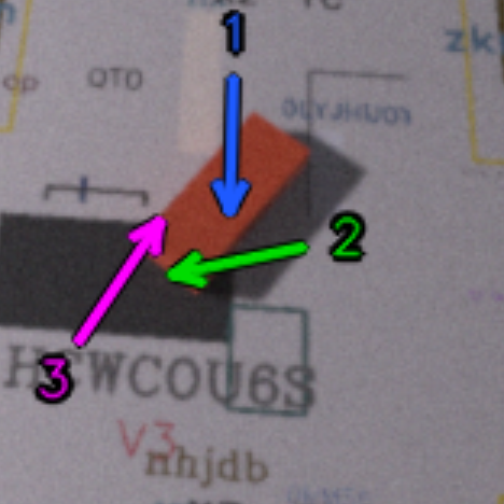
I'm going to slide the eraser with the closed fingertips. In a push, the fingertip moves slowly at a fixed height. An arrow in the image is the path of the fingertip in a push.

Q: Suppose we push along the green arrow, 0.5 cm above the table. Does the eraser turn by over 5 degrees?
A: Yes
